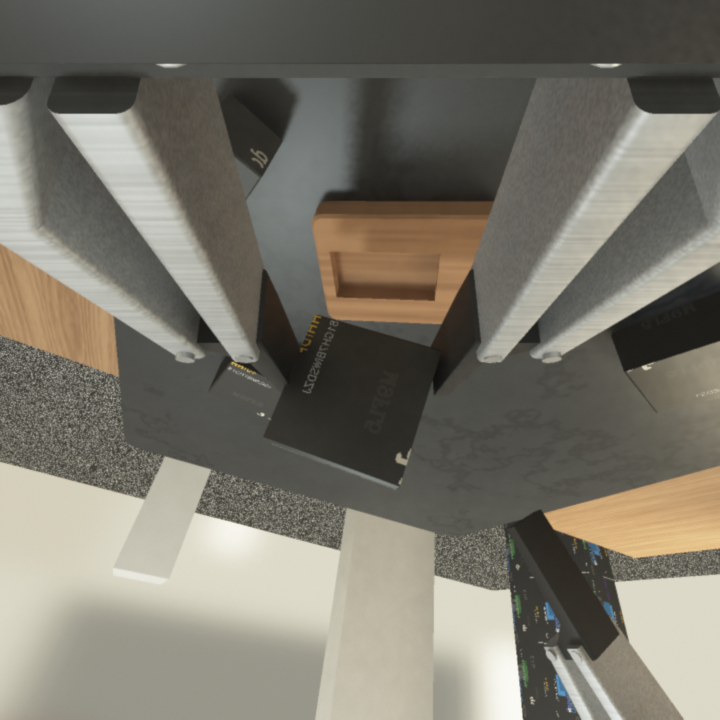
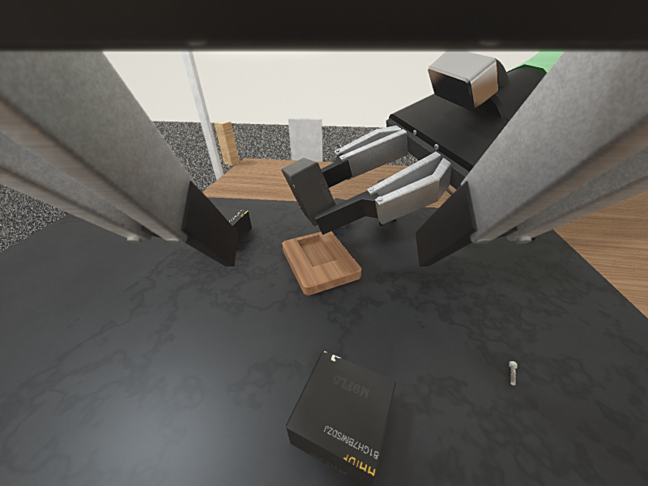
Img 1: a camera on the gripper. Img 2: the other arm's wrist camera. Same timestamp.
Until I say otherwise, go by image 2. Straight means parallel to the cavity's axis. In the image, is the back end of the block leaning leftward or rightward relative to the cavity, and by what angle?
Leftward, 22°

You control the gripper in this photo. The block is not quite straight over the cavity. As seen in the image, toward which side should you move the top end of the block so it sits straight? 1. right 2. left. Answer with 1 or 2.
1

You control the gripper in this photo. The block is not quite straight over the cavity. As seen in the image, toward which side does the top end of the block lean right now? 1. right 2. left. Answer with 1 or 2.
2

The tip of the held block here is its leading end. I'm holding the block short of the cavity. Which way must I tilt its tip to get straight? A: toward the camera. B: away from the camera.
B

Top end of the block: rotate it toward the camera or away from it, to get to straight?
Toward

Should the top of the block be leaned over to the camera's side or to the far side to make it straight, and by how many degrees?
To the camera's side, 7 degrees.

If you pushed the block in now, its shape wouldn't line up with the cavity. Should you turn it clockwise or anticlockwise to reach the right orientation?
Turn it anticlockwise.

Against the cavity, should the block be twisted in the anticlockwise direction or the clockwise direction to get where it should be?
anticlockwise

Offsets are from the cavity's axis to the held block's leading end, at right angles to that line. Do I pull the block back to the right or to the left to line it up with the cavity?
left

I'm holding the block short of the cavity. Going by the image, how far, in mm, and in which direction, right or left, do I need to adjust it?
5 mm, left
